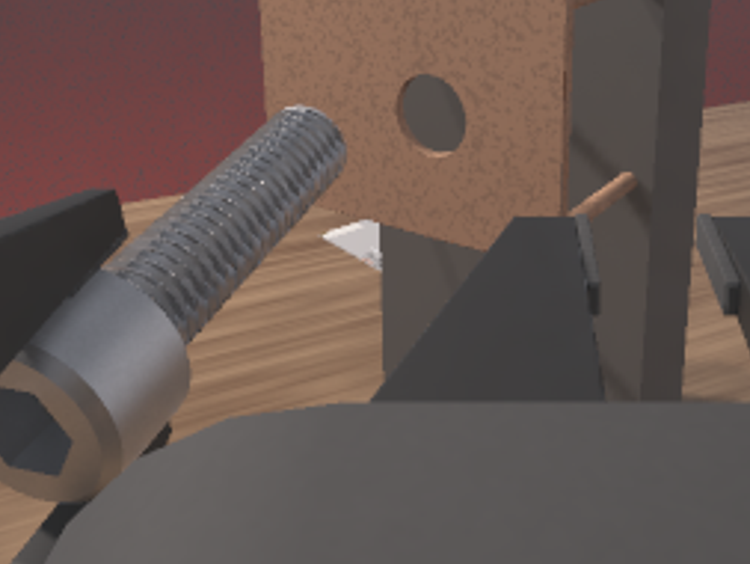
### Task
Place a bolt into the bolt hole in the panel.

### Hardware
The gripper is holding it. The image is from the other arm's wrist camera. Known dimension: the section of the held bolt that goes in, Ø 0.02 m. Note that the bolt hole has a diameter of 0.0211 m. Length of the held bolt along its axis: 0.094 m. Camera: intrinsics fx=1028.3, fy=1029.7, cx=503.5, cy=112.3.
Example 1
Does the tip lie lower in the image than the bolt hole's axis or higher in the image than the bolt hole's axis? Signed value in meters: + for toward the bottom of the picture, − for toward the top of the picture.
-0.0052
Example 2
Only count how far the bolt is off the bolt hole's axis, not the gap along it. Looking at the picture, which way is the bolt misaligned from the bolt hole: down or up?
Up
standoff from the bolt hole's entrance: 0.0335 m
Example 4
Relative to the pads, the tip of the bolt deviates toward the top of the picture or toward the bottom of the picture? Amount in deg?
0°
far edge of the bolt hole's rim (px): (400, 128)
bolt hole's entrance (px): (430, 115)
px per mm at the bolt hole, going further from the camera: 3.2
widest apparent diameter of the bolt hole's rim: 85 px
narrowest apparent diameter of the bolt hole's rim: 66 px
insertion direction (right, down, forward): [0.51, -0.25, 0.82]
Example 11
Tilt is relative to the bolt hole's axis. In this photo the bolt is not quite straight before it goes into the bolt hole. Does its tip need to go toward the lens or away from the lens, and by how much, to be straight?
Toward the lens, 9°
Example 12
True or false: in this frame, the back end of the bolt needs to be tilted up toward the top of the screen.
True
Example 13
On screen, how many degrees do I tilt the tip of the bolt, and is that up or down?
14°, down
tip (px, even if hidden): (308, 143)
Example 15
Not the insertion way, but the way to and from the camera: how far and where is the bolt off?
8.4 mm too far from the camera
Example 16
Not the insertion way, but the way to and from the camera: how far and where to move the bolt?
8.4 mm closer to the camera
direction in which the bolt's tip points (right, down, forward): [0.28, -0.42, 0.87]
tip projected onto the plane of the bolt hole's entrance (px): (398, 107)
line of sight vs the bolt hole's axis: 39°
